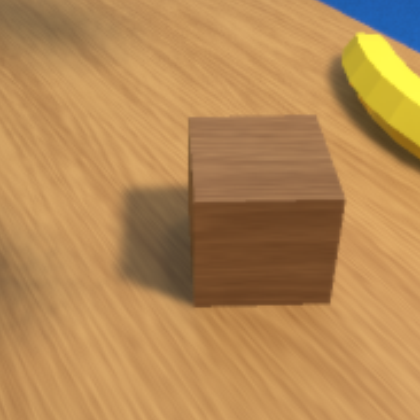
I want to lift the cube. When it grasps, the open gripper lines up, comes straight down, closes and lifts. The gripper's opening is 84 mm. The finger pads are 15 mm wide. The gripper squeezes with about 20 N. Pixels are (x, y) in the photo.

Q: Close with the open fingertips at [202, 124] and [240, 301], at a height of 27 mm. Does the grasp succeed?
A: Yes
